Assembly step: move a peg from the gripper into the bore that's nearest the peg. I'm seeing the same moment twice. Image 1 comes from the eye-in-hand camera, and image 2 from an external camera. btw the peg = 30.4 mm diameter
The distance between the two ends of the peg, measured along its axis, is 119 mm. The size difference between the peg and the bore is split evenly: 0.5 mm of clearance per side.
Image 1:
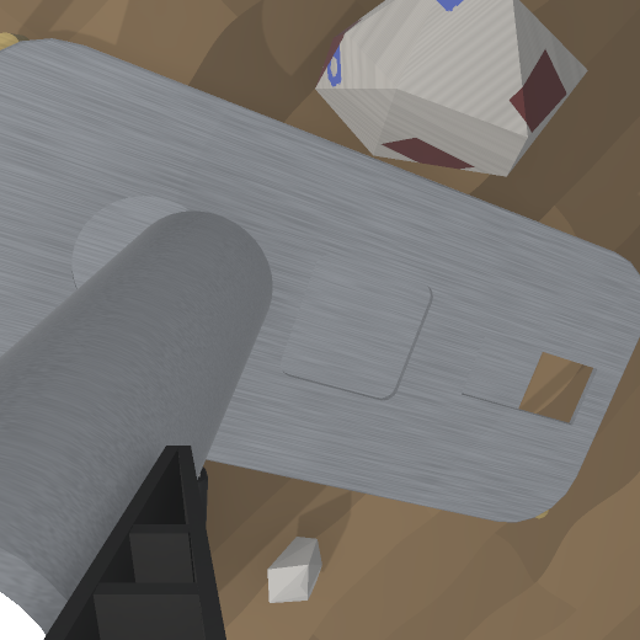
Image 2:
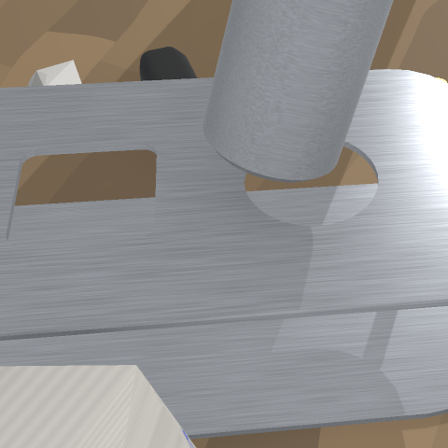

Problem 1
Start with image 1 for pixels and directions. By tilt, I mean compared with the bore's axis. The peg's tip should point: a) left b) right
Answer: a
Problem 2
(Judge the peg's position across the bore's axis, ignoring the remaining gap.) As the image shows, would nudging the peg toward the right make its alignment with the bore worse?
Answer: Yes
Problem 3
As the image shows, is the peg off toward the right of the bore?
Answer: Yes
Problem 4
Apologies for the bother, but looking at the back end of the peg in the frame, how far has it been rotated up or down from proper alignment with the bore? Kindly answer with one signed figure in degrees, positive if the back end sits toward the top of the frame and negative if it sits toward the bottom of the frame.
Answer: -2°
